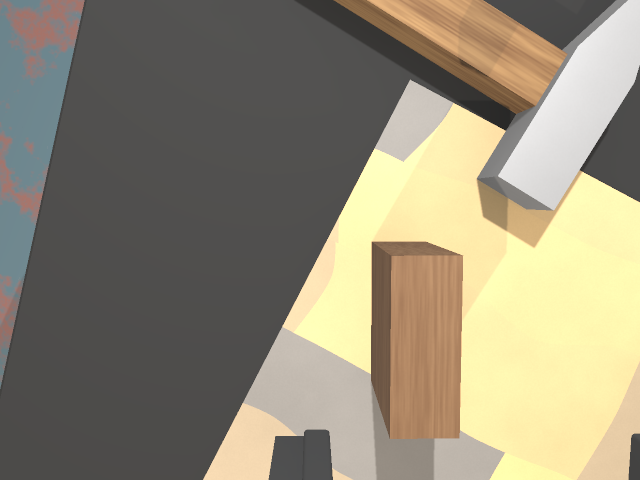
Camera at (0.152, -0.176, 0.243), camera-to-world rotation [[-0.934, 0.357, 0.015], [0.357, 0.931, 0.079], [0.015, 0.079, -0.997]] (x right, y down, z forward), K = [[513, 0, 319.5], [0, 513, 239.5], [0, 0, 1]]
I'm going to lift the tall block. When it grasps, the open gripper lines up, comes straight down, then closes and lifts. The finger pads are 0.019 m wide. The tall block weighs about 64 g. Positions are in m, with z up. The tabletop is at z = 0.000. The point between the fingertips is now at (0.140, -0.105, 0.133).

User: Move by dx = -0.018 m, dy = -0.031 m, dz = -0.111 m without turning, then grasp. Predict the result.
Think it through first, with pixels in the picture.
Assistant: Open fingertips: (333, 259) and (488, 262)
Their height above the table: 0.023 m
Way in: clear.
The fingers overlap it by 0.038 m from their tips.
Width at the pads: 0.025 m
Once gripped, the pads press on it head-on.
Weight: about 64 g
Center of mass: (410, 327), 0.029 m horizontally from the middle of where it's gripped
The pads can hold that.
Answer: It's held firmly, and lifts cleanly.

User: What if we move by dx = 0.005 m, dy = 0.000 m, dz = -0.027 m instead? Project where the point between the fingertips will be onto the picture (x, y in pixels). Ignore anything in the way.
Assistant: (430, 432)

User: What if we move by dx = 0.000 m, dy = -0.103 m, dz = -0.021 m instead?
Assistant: (313, 62)
